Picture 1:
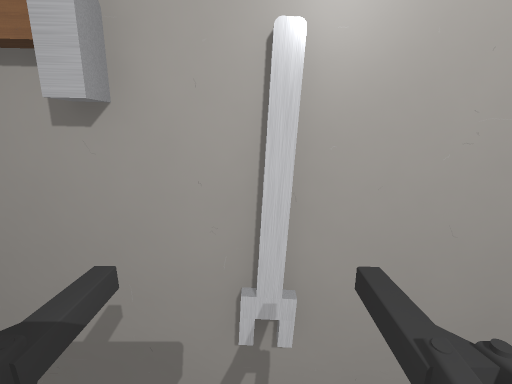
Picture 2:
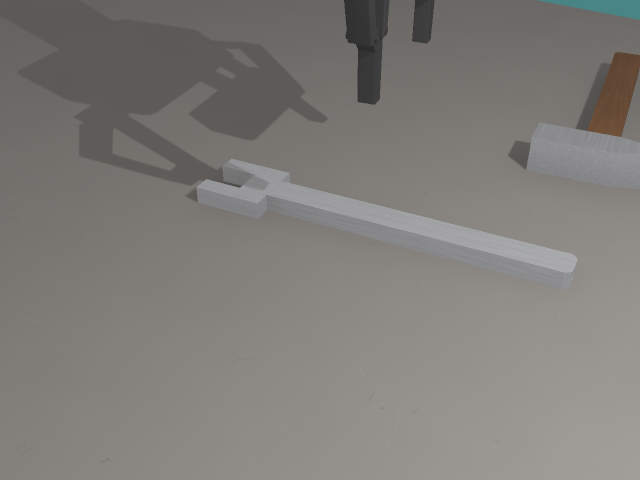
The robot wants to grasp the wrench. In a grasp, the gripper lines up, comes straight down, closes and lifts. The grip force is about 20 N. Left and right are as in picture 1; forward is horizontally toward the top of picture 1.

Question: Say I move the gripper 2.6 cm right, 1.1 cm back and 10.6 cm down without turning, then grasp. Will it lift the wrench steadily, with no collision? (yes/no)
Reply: yes

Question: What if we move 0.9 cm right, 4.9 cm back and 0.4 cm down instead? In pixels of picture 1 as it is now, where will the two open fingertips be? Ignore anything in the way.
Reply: (154, 361) and (362, 362)

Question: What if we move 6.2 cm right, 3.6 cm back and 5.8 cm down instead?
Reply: (260, 276) and (410, 276)
